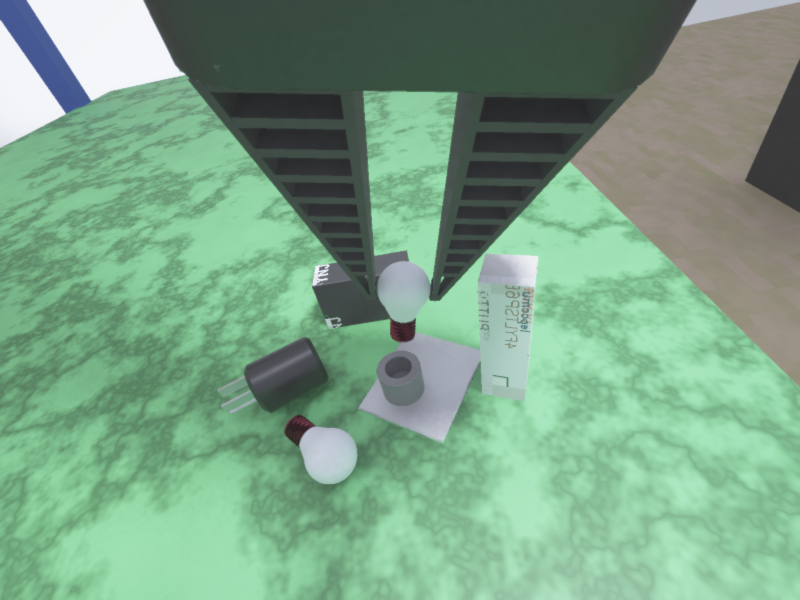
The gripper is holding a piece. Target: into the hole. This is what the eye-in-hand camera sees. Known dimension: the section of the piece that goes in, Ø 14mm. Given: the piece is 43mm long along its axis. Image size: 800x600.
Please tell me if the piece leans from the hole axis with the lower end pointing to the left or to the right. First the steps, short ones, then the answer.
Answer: Lower end at [402, 335]
30 mm back along its center line: [403, 288]
If it were straight, that would be at [392, 293]
The difference has a component of 12.1 px to the right
At about 2.02 px/mm, that's 12.1 / 2.02 = 6.0 mm
Its rear end leans asin(6.0 / 30) = 12° that way, so its lower end points to the left
Final answer: Left
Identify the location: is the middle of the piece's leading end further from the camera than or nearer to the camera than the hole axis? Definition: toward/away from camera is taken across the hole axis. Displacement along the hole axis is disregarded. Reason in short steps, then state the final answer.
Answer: Lower end at [402, 335], hole at [398, 367]
Gap along the axis ≈ 18.7 mm
Pushed straight in, it lands at [407, 357]
Its miss has a component of 7.4 px further from the camera
Scale that way ≈ 1.36 px/mm
Offset = 7.4 / 1.36 = 5.4 mm
Final answer: Further
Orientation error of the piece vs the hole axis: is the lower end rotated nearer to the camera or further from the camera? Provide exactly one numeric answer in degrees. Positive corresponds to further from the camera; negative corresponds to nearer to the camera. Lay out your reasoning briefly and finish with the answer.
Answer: If it were straight, the piece would be seen about 44° from end-on
It's seen about 50° from end-on
Its rear end leans 50 - 44 = 6° further from the camera, so its lower end points nearer to the camera
Final answer: -6
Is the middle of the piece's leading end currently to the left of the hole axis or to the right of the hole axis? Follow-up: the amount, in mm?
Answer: 6.7 mm right
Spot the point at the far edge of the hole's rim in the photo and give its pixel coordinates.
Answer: [395, 357]
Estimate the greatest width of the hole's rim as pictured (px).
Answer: 28
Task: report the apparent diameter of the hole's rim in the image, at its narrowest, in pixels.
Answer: 21
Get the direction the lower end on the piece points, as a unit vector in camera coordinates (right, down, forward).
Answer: [-0.01, 0.82, 0.57]
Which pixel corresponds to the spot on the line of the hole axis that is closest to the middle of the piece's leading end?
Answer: [392, 345]
